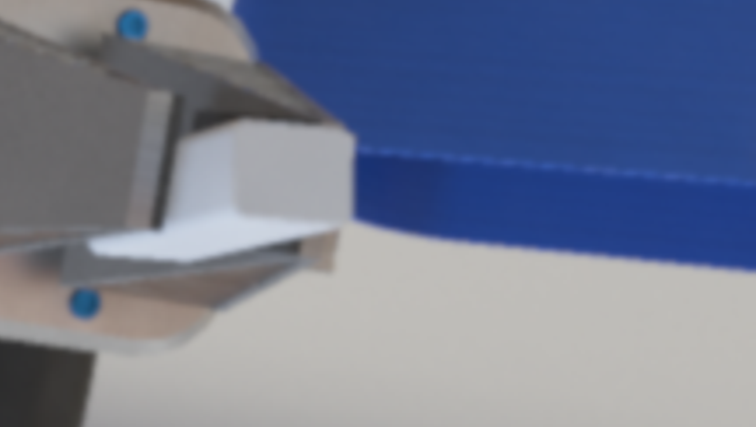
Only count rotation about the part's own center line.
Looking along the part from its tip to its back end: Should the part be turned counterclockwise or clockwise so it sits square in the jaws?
Clockwise

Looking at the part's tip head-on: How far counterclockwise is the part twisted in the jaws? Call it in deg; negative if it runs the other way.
5

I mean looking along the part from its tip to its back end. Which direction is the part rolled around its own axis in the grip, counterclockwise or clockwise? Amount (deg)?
Counterclockwise, 5 degrees

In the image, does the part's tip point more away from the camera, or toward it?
Toward
